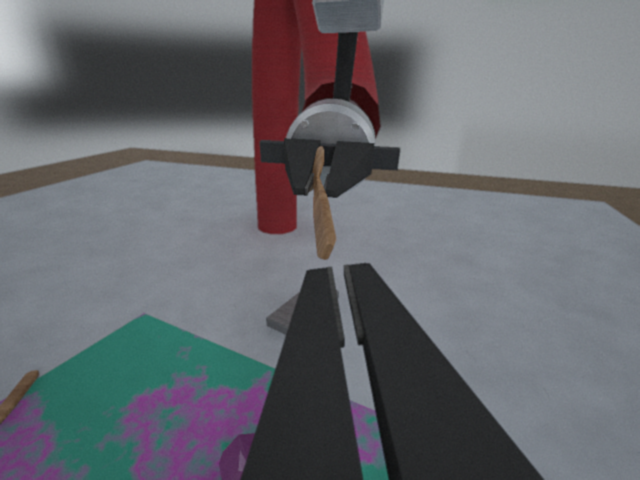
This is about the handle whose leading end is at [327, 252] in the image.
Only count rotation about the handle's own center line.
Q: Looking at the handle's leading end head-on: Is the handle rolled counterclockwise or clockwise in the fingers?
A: Clockwise
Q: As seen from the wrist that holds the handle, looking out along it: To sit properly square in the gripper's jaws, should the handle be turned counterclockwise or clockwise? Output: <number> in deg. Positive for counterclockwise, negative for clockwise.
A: -20
